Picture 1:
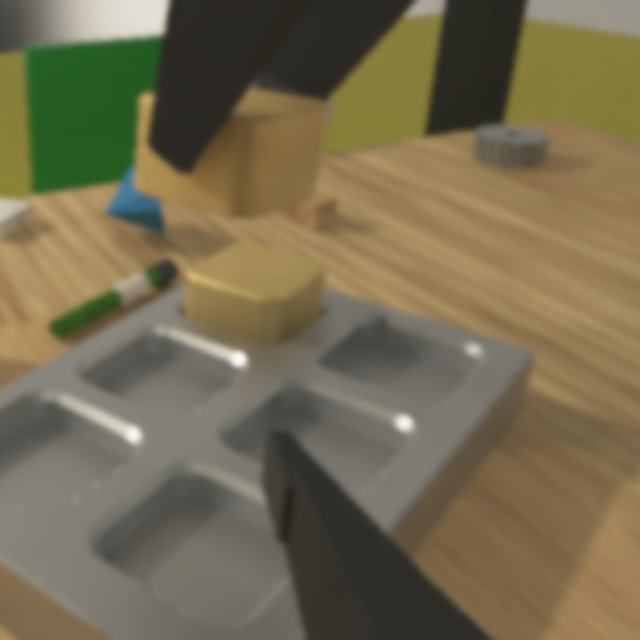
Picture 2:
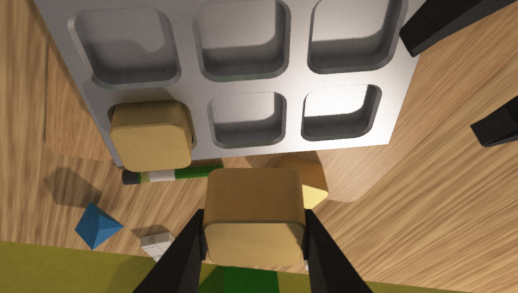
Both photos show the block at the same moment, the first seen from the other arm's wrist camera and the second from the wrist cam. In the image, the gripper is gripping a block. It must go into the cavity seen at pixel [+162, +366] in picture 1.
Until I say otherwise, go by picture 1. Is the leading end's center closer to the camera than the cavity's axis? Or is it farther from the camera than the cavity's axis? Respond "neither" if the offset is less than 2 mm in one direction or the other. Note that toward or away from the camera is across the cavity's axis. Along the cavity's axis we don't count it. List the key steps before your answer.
Picture 1: leading end at (224, 193), cavity at (162, 366)
Picture 2: leading end at (254, 193), cavity at (248, 122)
Let g be the gap along the axis, d the offset away from picture 1's camera, and s the offset to the right in picture 1
s ≈ 15.6 mm
In picture 1 it looks 44.8 mm out along the axis: 0.86 g + 0.52 d - 0.02 s = 44.8
In picture 2 it looks -0.1 mm across the axis (right is positive): -0.84 d - 0.55 s = -0.1
Solving: g = 58.6 mm, d = -10.1 mm
Answer: closer

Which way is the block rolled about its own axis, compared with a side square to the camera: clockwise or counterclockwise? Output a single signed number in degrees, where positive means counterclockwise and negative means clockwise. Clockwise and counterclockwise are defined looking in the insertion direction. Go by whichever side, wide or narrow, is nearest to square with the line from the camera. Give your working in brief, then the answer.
Across its leading end, its midline runs from (170, 179) to (284, 208)
Square to the camera, that would run from (156, 187) to (294, 199)
So it's rolled about 33° clockwise
Answer: -33

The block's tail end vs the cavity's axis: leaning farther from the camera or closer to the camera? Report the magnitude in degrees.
farther, 4 degrees
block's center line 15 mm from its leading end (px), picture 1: (231, 134)
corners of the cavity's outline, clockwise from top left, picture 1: (71, 371), (151, 324), (252, 362), (175, 418)
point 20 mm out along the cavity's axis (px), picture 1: (163, 307)
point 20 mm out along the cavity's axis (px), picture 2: (250, 150)
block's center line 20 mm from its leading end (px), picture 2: (254, 237)
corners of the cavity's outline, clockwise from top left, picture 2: (208, 99), (283, 93), (282, 142), (216, 147)
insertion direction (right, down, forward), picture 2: [-0.09, -0.76, 0.64]
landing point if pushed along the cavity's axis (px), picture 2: (245, 97)
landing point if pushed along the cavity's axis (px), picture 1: (215, 387)

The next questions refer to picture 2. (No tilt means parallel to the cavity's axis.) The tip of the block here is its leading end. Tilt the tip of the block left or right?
Left

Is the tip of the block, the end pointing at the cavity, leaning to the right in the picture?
Yes

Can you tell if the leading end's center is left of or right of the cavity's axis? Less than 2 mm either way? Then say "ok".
ok
